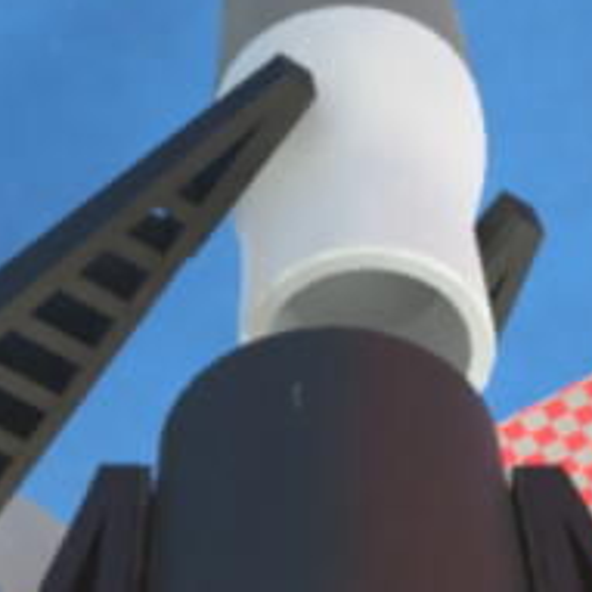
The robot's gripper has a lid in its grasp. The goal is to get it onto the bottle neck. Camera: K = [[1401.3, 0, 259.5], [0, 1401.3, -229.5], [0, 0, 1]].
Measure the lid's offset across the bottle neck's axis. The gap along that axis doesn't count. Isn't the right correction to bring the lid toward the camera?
Yes
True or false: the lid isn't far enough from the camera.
False
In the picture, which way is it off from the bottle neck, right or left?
left
